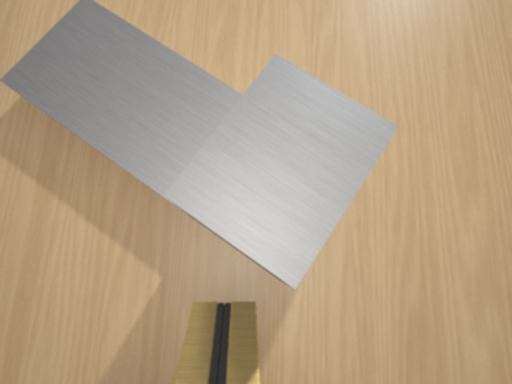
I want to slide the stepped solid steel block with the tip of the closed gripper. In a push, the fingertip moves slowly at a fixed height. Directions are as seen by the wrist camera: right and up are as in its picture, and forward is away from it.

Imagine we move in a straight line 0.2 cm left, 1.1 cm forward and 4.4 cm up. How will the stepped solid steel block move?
It slides, and turns counterclockwise by about 15° (seen from above).

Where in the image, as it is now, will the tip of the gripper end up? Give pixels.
[223, 181]

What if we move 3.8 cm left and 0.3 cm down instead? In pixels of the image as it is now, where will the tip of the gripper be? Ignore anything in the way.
[111, 323]
